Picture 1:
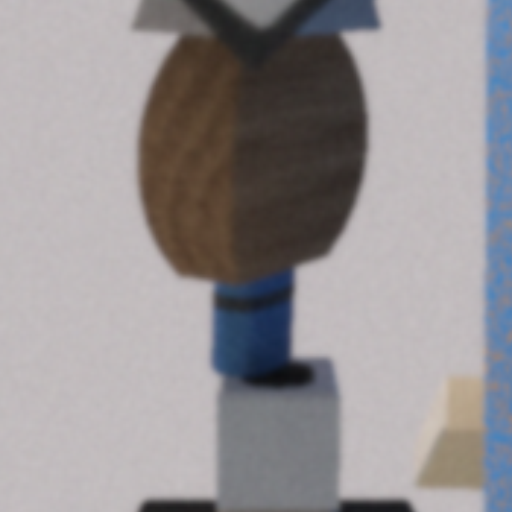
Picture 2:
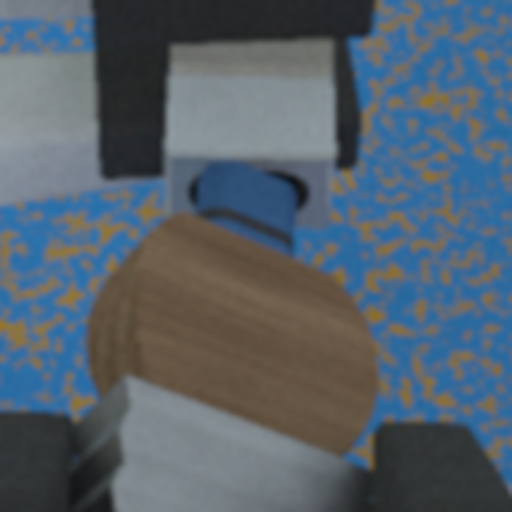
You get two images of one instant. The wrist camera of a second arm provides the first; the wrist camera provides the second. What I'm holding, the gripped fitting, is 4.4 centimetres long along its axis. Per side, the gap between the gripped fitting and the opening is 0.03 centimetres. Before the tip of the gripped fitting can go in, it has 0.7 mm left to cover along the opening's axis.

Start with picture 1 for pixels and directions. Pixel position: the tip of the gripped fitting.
[251, 365]
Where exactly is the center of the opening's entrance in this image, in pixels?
[277, 374]
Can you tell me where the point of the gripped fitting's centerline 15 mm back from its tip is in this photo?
[258, 168]
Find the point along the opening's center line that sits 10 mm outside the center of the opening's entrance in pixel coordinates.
[278, 244]
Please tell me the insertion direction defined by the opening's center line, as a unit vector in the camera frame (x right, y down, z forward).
[0.00, 0.97, 0.26]
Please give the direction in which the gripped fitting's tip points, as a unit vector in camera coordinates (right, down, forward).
[-0.04, 0.95, 0.31]
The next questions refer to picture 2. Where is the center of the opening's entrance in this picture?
[248, 193]
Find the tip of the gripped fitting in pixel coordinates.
[248, 183]
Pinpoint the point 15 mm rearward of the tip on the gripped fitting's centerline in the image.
[235, 338]
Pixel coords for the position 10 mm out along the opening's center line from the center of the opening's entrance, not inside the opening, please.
[247, 290]
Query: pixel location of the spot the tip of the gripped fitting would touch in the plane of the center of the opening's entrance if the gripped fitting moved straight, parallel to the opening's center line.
[248, 177]
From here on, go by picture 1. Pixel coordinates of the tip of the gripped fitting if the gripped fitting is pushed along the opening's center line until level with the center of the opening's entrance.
[251, 374]
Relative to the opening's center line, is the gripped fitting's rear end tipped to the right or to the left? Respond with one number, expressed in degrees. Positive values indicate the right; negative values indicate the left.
2
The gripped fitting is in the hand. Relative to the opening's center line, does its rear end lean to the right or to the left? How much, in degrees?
2° right
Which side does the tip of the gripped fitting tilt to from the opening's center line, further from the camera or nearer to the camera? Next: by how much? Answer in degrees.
3° further
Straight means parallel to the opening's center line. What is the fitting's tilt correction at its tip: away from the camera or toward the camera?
The tip needs 3° toward the camera.
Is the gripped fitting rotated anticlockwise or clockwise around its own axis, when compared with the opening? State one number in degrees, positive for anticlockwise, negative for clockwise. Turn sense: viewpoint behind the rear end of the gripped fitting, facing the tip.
-30
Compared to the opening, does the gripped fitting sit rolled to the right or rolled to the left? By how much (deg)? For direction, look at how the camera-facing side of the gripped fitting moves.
30° left
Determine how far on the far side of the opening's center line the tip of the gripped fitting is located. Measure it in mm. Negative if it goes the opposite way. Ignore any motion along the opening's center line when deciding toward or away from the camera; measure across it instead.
0.0
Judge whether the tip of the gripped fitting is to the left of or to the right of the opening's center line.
left
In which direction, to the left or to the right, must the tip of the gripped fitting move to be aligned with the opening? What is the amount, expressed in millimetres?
2.0 mm right
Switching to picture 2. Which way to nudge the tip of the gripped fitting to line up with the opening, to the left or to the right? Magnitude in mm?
0.0 mm
